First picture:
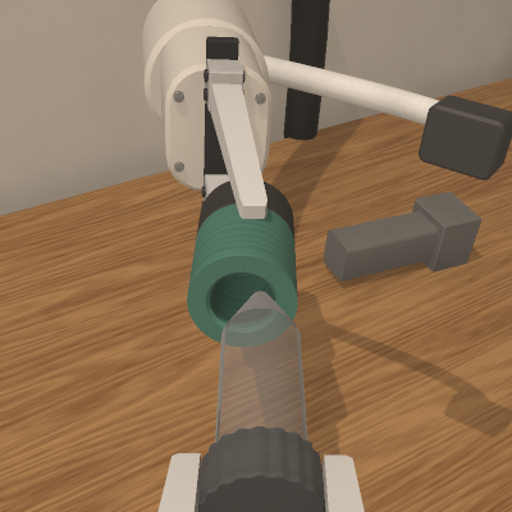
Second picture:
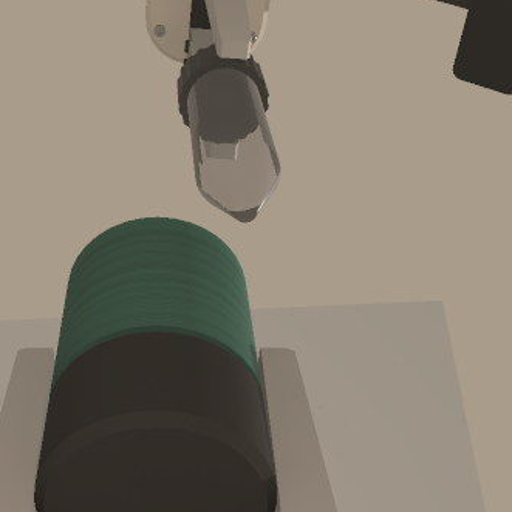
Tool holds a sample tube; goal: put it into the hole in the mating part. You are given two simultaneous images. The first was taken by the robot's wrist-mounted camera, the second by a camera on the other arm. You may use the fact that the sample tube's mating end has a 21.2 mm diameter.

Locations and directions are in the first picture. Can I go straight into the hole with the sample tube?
Not yet. Move the sample tube 6 mm to the left and 20 mm further from the camera. Then slide it straight in.
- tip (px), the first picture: (260, 298)
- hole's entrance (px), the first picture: (242, 303)
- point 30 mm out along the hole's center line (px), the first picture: (239, 361)
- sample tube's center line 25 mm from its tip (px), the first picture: (260, 354)
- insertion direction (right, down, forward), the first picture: [0.01, -0.65, 0.76]
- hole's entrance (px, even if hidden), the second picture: (157, 294)
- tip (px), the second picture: (245, 212)
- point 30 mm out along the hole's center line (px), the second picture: (157, 222)
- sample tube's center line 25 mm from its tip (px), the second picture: (235, 163)
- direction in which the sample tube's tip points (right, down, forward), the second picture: [0.03, 0.53, -0.85]
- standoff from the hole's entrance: 26 mm
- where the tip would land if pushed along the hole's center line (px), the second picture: (256, 274)
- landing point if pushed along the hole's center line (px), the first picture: (261, 251)
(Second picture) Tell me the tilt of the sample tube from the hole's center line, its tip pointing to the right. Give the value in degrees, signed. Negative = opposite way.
+0.8
